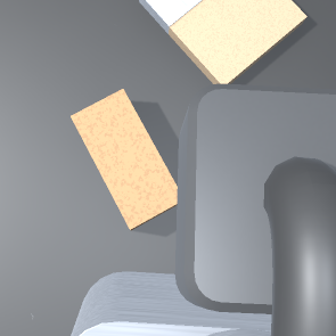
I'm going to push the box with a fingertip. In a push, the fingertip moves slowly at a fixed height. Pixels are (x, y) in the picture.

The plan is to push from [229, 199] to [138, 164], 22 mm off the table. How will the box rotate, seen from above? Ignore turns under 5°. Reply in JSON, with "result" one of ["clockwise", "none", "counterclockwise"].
{"result": "clockwise"}
